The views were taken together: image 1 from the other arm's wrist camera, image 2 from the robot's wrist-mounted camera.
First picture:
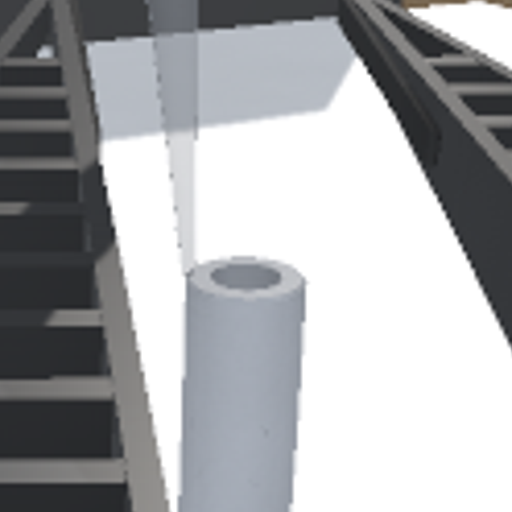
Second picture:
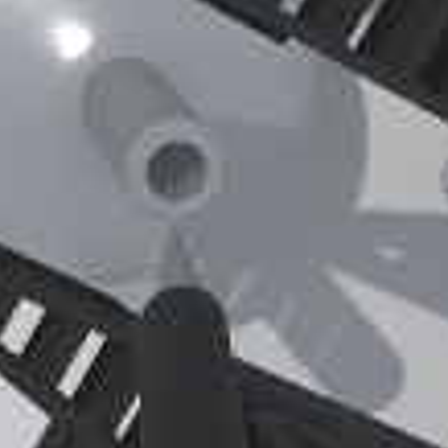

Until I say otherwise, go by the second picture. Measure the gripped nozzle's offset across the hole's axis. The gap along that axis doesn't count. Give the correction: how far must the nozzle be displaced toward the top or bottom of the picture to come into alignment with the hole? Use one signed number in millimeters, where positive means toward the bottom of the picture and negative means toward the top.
-6.9 mm
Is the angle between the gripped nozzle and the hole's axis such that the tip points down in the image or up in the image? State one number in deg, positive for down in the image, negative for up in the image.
2
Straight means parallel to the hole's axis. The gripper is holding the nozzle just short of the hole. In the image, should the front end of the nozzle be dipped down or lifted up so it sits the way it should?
up
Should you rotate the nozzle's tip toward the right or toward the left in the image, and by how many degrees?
Toward the left, 9°
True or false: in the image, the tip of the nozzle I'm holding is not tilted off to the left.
True
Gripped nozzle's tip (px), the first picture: (188, 273)
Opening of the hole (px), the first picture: (246, 276)
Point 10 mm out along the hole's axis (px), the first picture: (249, 180)
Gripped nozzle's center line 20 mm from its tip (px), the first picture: (176, 64)
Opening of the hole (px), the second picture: (176, 171)
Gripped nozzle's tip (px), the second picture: (173, 232)
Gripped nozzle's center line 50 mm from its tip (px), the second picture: (185, 361)
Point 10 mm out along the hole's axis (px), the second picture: (192, 192)
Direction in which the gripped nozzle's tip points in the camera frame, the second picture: [0.13, -0.34, 0.93]
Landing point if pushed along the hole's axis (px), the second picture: (170, 228)
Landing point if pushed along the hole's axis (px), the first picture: (187, 290)
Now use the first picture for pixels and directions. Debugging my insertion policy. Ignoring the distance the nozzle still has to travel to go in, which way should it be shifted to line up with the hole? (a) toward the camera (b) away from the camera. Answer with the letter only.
b
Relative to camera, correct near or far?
Far
